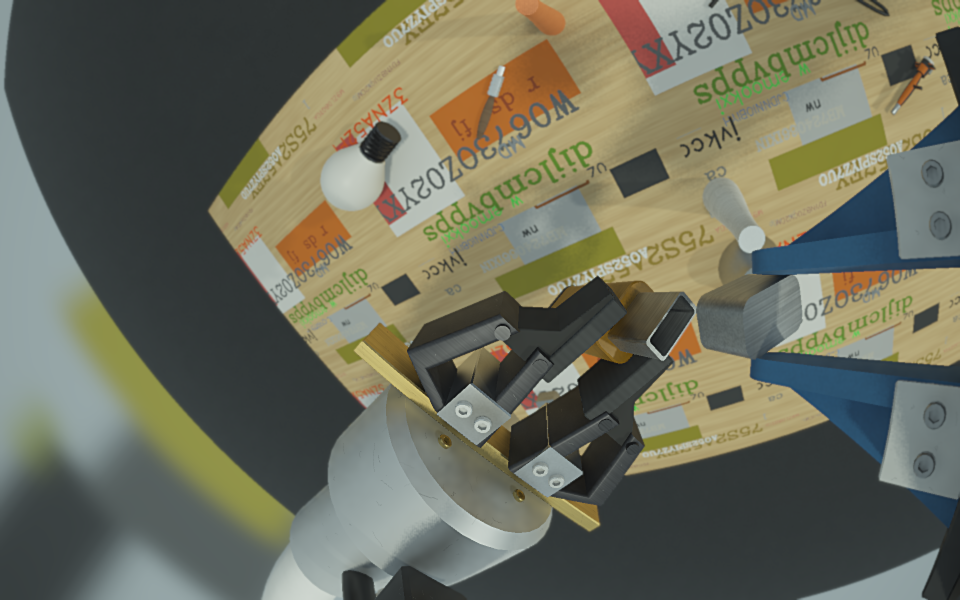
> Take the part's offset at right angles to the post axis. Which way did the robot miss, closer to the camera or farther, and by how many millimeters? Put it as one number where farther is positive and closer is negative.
+6.9 mm

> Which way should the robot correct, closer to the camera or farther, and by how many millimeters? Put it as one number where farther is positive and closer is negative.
-6.9 mm

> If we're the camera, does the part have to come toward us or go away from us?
toward us

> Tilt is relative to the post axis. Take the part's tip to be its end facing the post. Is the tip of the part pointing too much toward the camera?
Yes

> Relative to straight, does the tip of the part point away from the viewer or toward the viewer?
toward

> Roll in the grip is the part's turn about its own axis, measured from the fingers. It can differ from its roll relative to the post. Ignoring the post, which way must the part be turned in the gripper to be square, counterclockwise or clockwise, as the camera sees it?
It must be turned clockwise in the gripper.

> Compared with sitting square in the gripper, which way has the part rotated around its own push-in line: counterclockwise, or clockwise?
It has rotated counterclockwise, by 17.7 degrees.

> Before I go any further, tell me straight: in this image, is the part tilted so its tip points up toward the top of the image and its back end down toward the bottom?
Yes

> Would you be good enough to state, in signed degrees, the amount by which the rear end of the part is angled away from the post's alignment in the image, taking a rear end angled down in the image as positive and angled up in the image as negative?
+3.0°

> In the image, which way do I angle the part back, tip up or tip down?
Tip down

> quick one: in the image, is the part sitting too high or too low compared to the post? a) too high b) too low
a

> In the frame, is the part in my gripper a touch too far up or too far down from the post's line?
up

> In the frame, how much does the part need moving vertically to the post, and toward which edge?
4.7 mm, toward the bottom edge

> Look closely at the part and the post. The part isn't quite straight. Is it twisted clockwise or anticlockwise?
clockwise
